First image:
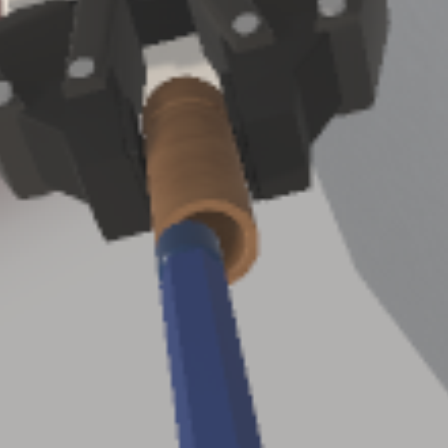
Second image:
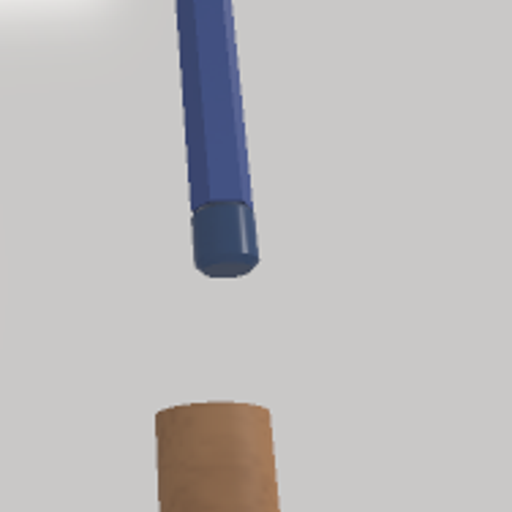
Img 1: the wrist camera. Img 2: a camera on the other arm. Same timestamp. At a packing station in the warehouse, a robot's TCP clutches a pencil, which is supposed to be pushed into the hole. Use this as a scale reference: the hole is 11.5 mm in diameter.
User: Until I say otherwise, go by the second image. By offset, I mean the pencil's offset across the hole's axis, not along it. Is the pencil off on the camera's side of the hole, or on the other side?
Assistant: the camera's side
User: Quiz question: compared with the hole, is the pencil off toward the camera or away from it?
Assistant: Toward it
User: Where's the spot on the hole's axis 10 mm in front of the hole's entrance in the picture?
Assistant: x=206, y=343
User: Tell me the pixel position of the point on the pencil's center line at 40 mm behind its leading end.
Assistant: x=205, y=20
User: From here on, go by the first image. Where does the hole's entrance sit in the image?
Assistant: x=207, y=245
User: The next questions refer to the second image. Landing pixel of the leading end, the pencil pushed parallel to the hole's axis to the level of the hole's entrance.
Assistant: x=238, y=396
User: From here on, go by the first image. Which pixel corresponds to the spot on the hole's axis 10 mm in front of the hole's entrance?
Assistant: x=214, y=280
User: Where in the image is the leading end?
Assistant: x=187, y=246
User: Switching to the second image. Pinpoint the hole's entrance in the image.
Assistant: x=212, y=415
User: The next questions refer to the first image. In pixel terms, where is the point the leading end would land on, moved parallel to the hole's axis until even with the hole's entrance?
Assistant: x=178, y=188
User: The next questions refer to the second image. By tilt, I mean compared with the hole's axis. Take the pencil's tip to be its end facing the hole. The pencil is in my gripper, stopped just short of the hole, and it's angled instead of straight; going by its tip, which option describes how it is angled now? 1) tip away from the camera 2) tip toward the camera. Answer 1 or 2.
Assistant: 1
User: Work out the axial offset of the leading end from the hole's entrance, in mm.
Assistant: 16.9 mm
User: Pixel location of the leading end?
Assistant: x=227, y=270
